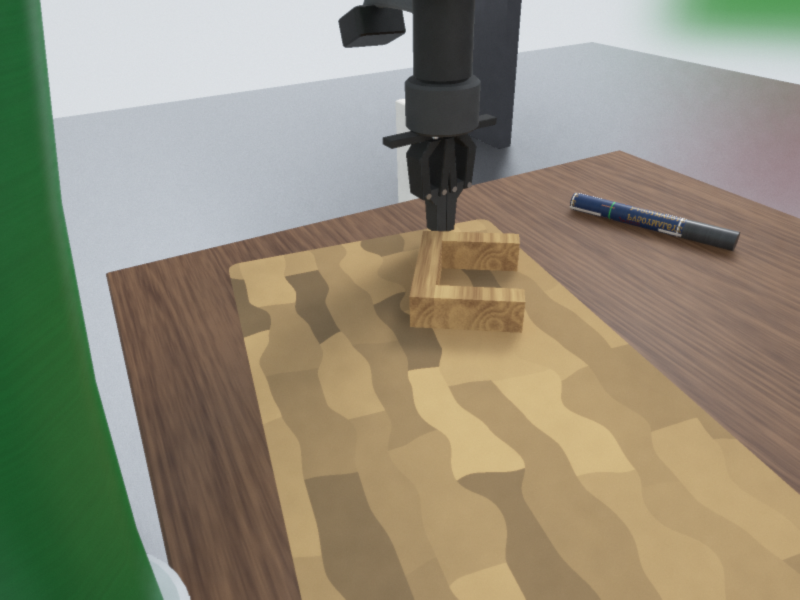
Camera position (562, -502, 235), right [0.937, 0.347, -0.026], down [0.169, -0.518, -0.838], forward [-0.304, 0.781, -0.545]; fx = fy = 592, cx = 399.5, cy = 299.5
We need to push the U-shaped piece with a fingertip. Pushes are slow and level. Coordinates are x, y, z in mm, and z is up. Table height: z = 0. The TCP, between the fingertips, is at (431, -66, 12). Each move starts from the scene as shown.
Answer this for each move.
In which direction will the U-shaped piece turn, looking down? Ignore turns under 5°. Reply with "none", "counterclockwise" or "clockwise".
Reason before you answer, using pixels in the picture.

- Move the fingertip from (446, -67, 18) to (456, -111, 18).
Center of mass: (455, 276)
Path: (457, 224) to (455, 250)
Looking along the push, its line passes 2 mm right of the center of mass.
That leaves almost no lever to turn it.
Answer: none

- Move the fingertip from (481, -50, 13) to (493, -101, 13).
Center of mass: (455, 276)
Path: (502, 227) to (504, 257)
Looking along the push, its line passes 36 mm left of the center of mass.
Pushing on the left turns it clockwise.
Answer: clockwise

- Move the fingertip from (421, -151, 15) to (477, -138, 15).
Center of mass: (455, 276)
Path: (394, 271) to (471, 275)
Looking along the push, its line passes 1 mm right of the center of mass.
That leaves almost no lever to turn it.
Answer: none

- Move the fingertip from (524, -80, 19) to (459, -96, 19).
Center of mass: (455, 276)
Path: (550, 244) to (464, 241)
Looking along the push, its line passes 44 mm right of the center of mass.
Pushing on the right turns it counterclockwise.
Answer: counterclockwise

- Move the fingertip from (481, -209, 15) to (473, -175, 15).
Center of mass: (455, 276)
Path: (449, 331) to (452, 301)
Looking along the push, its line passes 1 mm left of the center of mass.
That leaves almost no lever to turn it.
Answer: none
